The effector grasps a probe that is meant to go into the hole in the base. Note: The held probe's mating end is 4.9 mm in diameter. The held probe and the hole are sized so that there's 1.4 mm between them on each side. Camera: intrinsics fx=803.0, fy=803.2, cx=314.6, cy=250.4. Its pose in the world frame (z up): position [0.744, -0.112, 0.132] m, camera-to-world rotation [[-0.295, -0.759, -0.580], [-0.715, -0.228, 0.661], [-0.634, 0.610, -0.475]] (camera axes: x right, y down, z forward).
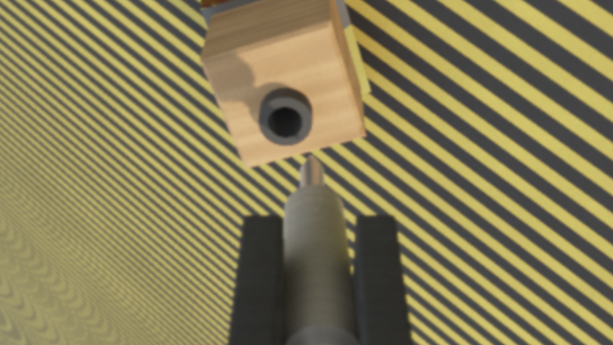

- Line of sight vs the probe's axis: 24 degrees
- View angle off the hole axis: 28 degrees
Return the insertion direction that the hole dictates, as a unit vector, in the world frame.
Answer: [0.00, 0.66, -0.75]
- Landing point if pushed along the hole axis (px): [311, 143]
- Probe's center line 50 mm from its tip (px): [317, 281]
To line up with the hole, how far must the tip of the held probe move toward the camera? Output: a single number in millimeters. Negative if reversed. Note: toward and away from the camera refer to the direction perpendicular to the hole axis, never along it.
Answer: 5
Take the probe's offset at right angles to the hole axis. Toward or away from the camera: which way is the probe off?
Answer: Away from the camera
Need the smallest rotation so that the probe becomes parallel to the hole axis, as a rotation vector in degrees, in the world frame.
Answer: [-3, -4, -4]
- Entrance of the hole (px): [285, 122]
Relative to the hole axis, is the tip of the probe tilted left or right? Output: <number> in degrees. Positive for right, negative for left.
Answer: -1
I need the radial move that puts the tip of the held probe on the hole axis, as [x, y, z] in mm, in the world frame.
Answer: [6.7, 2.9, 2.6]
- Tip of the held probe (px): [311, 156]
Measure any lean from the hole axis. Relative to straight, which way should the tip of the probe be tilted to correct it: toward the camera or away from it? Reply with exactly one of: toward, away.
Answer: toward
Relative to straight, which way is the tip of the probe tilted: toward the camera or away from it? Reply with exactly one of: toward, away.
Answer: away
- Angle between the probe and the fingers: 7 degrees
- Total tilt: 7 degrees
